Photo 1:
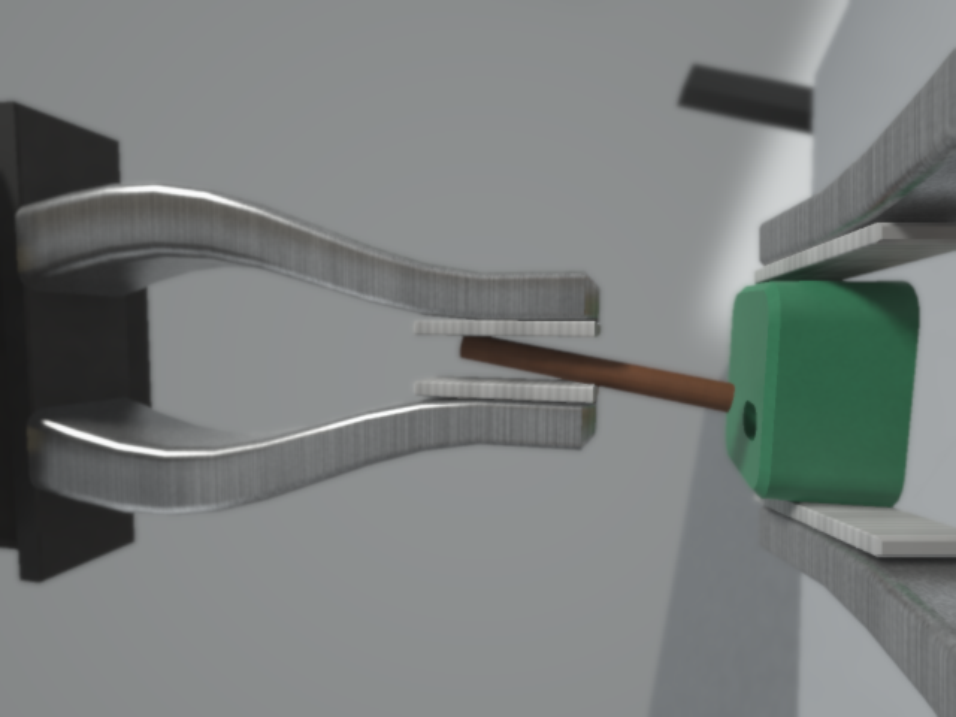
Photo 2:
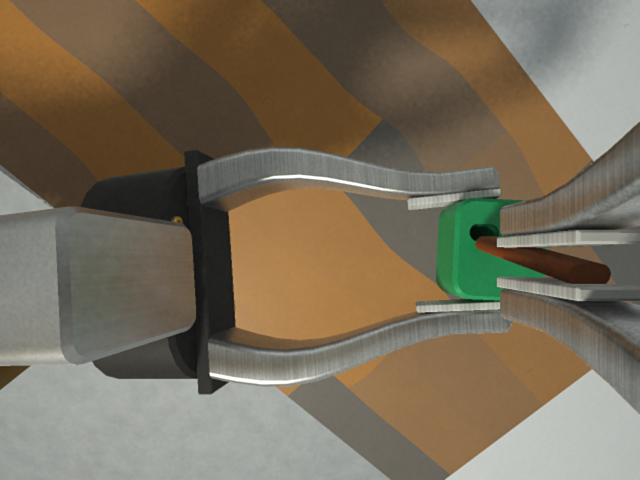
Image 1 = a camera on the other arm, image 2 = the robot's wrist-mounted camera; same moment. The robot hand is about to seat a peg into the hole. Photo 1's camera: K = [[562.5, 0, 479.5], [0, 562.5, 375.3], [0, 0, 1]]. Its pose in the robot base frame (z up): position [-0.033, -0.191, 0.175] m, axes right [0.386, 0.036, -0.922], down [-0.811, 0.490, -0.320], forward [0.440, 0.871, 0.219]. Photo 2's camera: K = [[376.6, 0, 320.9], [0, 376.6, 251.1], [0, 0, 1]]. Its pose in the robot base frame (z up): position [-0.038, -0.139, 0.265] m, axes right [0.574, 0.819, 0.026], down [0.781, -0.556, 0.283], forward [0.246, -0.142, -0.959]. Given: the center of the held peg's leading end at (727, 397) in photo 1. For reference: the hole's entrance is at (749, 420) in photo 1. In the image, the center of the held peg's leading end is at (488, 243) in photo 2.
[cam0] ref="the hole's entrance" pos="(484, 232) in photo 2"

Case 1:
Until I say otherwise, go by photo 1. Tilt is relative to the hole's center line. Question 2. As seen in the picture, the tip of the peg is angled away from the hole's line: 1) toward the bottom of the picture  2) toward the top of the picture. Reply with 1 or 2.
1

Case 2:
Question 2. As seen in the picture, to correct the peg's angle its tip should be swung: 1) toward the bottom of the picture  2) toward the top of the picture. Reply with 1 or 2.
2

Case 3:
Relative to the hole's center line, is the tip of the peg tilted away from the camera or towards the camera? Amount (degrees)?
1 degree away

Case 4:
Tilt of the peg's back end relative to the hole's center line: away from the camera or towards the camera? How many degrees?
1 degree towards

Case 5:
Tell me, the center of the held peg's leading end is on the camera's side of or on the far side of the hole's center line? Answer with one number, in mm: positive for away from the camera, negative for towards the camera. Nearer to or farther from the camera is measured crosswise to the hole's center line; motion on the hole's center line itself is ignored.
-0.5

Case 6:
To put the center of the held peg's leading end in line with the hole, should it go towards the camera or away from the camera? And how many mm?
0.5 mm away

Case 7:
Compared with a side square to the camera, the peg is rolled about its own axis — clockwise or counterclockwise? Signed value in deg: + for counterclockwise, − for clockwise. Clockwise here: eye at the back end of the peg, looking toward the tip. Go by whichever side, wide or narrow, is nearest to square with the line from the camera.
-4
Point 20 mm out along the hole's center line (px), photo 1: (614, 414)
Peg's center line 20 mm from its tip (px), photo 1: (597, 371)
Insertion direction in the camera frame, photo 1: [0.97, 0.03, -0.24]
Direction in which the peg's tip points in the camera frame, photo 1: [0.95, 0.20, -0.22]
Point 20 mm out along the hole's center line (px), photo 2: (519, 228)
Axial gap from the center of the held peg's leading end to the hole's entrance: 3.2 mm
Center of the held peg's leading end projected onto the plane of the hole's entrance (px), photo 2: (484, 243)
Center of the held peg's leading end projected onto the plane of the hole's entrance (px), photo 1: (750, 398)
